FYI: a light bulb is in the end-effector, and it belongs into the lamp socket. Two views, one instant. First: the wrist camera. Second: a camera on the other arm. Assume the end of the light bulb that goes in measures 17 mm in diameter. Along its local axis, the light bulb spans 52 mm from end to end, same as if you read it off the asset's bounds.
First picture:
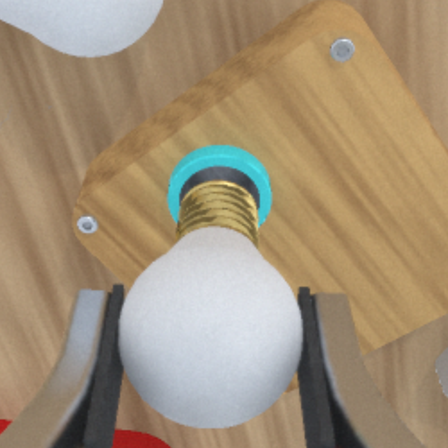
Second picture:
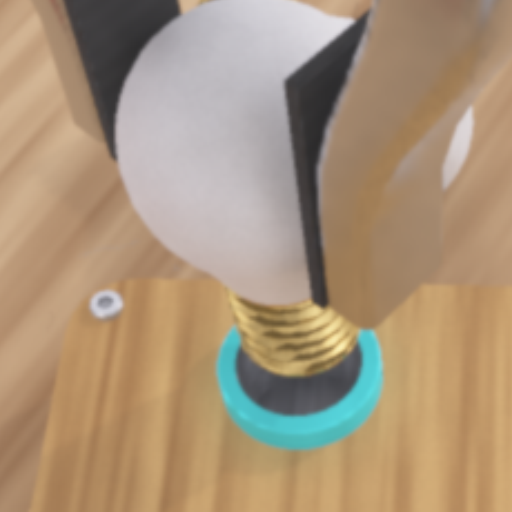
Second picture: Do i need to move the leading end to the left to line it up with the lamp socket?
yes
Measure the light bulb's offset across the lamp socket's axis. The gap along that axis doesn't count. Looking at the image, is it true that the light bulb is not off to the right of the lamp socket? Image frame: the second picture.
No
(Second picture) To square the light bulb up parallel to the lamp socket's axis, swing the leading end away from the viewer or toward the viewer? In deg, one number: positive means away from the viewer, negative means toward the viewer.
0
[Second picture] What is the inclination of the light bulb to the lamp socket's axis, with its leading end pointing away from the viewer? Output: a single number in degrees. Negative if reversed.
0
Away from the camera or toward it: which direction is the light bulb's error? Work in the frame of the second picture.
Away from the camera.
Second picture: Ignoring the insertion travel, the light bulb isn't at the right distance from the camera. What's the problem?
It's too far from the camera.
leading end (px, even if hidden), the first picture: (218, 212)
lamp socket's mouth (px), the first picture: (219, 201)
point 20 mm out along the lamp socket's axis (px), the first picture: (218, 256)
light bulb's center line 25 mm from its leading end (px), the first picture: (213, 290)
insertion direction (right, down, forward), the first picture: [0.01, -0.58, 0.81]
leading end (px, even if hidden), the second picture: (301, 326)
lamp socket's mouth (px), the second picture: (298, 361)
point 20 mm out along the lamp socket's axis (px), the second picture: (283, 274)
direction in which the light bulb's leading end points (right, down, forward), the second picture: [0.07, 0.48, 0.88]
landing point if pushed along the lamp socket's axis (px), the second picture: (305, 353)
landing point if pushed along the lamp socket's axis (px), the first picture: (219, 195)
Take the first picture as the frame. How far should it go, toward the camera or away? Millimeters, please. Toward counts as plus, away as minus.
-1.6 mm
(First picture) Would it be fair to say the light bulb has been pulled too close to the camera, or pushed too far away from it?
pulled
